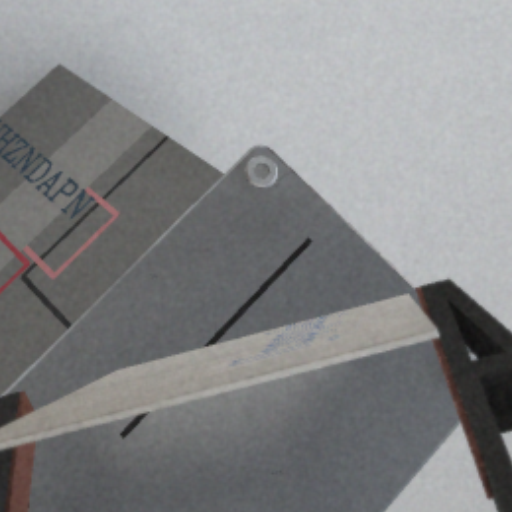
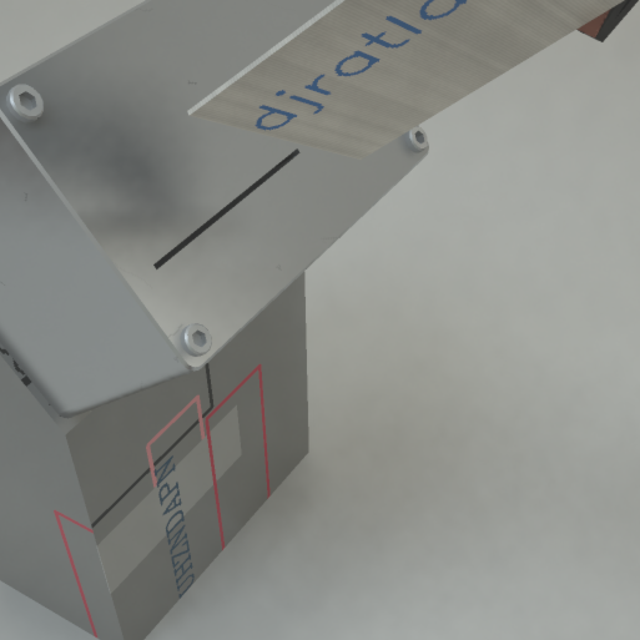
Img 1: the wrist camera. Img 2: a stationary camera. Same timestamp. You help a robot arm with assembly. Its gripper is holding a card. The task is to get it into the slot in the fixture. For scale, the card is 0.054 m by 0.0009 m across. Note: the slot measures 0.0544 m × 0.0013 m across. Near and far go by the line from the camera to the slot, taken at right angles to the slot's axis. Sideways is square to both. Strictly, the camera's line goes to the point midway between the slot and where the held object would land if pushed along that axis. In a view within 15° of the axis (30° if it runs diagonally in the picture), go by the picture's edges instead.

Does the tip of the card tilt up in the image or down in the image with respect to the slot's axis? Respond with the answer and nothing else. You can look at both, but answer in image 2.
Down
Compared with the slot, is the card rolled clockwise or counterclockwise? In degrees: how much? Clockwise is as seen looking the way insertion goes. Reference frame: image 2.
Clockwise, 31°
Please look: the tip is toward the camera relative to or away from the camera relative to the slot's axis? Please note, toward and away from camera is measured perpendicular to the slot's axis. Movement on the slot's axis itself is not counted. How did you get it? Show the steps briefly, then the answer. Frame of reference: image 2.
Tip at x=283, y=138, slot at x=231, y=204
Gap along the axis ≈ 26.7 mm
Pushed straight in, it lands at x=207, y=185
Its miss has a component of 11.1 px toward the camera
Scale that way ≈ 3.41 px/mm
Offset = 11.1 / 3.41 = 3.3 mm
Answer: Toward
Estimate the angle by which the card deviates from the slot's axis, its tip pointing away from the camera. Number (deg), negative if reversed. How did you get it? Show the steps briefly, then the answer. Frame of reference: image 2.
If it were straight, the card would be seen about 46° from end-on
It's seen about 60° from end-on
Its back end leans 60 - 46 = 14° away from the camera, so its tip points toward the camera
Answer: -14
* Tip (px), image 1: x=260, y=335
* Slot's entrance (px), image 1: x=218, y=335
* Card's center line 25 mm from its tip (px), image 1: x=246, y=347
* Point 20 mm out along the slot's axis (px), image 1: x=222, y=323
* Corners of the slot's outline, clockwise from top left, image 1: x=304, y=240, x=309, y=245, x=127, y=435, x=123, y=430
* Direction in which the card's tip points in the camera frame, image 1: [0.20, 0.23, 0.95]
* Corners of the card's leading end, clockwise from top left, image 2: x=192, y=112, x=355, y=155, x=356, y=159, x=193, y=117
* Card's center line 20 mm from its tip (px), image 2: x=361, y=86
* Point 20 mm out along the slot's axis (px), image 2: x=287, y=172
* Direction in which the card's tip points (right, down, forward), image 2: [-0.75, 0.28, 0.60]
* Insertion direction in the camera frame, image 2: [-0.64, 0.12, 0.75]
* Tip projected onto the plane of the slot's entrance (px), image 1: x=251, y=349
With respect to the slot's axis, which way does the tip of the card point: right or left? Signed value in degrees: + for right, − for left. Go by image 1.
10
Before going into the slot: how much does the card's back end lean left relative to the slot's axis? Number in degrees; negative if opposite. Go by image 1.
10
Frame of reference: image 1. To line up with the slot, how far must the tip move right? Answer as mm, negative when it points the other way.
-6.4
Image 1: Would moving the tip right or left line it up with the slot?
Left
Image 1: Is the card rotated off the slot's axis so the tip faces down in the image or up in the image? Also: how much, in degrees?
Up, 10°
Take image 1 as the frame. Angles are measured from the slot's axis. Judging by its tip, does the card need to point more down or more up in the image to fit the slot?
down
